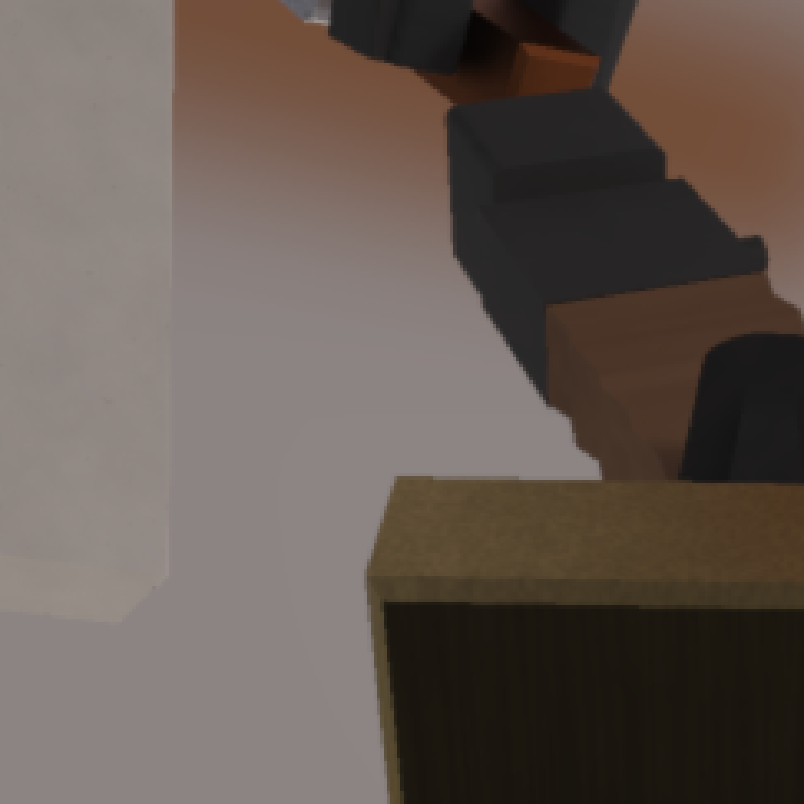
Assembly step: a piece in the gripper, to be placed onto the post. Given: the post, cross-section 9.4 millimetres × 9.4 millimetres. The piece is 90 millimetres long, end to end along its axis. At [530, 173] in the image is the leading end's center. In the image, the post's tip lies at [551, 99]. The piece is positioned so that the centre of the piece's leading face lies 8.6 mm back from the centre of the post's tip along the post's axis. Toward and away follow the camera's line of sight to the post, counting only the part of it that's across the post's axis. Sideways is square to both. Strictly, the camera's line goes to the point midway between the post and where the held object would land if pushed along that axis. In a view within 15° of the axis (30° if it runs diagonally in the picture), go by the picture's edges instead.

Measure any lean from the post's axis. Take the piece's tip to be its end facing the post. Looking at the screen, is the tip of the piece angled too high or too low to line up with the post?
Too high
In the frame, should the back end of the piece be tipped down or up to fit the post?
up
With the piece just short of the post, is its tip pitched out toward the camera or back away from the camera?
Back away from the camera
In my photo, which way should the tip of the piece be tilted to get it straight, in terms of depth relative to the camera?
Toward the camera
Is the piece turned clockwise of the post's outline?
No.
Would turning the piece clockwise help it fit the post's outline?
Yes.
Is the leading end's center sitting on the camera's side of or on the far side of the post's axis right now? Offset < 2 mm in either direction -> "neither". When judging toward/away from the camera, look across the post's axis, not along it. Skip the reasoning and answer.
Camera's side
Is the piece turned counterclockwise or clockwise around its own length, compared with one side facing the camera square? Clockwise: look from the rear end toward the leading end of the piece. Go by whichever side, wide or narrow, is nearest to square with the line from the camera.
Clockwise
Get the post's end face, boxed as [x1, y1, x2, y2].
[506, 55, 595, 141]
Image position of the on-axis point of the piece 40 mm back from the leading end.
[680, 366]
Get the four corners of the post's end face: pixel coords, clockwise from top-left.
[529, 55], [595, 68], [572, 141], [506, 130]
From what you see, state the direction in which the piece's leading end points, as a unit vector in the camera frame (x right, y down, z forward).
[-0.38, -0.49, 0.78]
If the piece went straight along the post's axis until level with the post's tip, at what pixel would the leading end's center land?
[488, 139]
